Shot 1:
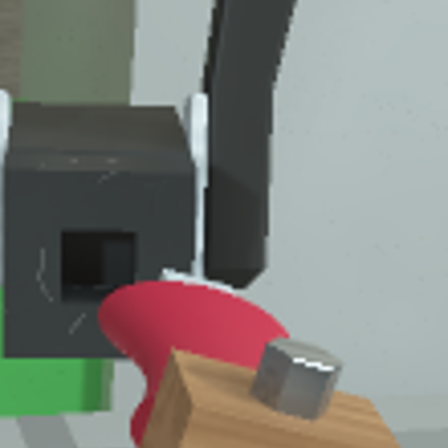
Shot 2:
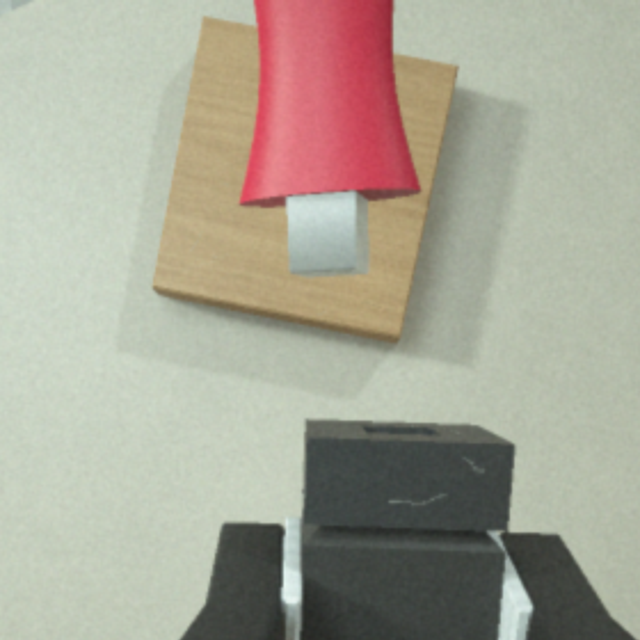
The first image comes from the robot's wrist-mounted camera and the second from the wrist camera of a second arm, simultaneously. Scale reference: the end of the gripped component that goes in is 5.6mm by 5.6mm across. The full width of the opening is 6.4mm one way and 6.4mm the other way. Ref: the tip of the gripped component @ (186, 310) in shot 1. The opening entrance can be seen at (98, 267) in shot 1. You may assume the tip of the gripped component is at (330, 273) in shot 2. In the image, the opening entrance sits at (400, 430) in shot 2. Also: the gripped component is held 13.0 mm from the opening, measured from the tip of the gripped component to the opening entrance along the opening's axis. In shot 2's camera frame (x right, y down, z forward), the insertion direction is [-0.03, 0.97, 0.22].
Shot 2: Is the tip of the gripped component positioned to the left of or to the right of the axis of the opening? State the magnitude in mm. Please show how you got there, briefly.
Leading end at (330, 273), opening at (400, 430)
Gap along the axis ≈ 13.0 mm
Pushed straight in, it lands at (323, 427)
Its miss has a component of 77.0 px to the left
Scale that way ≈ 11.45 px/mm
Offset = 77.0 / 11.45 = 6.7 mm
Answer: Left, 6.7 mm

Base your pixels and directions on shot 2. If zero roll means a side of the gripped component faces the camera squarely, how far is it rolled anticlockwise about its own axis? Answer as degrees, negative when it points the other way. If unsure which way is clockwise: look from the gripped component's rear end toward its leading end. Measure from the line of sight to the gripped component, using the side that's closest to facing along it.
-13

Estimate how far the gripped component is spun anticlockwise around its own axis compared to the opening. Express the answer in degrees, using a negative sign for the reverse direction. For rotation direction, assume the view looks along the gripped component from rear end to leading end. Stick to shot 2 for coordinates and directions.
-15

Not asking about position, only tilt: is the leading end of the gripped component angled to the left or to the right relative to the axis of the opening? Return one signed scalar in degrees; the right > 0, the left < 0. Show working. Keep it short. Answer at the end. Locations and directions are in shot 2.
Leading end at (330, 273)
20 mm back along its center line: (324, 16)
If it were straight, that would be at (341, 14)
The difference has a component of 17.2 px to the left
At about 12.46 px/mm, that's 17.2 / 12.46 = 1.4 mm
Its rear end leans asin(1.4 / 20) = 4° that way, so its leading end points to the right
Answer: +4

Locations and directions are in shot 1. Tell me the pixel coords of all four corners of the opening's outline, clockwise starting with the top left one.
(61, 229), (136, 231), (134, 304), (60, 302)

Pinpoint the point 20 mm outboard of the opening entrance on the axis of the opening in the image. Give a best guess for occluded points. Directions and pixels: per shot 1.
(103, 336)

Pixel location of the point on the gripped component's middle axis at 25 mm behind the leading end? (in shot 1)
(236, 423)

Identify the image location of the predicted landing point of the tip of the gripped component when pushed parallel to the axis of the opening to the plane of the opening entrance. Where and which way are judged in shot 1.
(176, 267)

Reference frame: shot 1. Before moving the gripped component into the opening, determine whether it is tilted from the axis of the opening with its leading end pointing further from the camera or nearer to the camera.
Nearer

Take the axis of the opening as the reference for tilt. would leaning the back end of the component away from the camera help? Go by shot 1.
no
